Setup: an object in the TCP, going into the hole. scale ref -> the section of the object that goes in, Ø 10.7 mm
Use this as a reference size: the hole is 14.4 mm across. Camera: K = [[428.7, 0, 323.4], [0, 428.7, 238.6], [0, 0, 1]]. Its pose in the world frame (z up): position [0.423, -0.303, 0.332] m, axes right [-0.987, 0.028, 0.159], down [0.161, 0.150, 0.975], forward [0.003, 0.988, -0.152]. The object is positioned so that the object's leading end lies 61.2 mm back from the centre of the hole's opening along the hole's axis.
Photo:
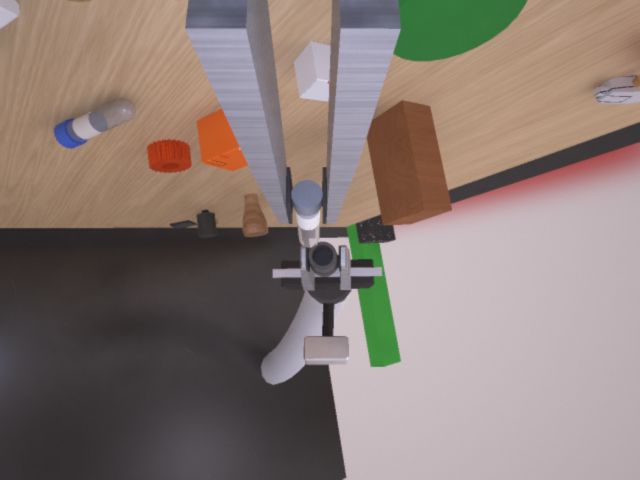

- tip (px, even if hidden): (309, 238)
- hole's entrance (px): (322, 255)
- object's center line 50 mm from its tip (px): (307, 199)
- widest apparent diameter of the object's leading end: 18 px
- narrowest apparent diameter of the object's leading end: 17 px
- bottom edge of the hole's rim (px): (322, 266)
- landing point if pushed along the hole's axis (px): (315, 253)
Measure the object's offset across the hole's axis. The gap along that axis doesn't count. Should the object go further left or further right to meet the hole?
right
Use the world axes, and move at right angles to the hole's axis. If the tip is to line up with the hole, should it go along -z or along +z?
+z
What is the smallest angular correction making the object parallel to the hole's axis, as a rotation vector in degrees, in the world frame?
[-9, 0, 4]
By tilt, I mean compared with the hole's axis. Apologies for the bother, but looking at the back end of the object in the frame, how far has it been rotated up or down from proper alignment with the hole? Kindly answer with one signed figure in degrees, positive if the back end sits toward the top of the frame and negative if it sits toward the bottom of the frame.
+10°
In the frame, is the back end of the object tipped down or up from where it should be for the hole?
up
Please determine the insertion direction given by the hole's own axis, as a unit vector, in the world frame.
[0.00, 1.00, 0.02]
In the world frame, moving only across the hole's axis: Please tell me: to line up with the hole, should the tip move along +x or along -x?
-x
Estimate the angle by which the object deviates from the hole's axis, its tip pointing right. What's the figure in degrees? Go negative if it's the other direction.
-3
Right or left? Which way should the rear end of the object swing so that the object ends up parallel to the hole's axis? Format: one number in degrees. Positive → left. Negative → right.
3
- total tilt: 10°
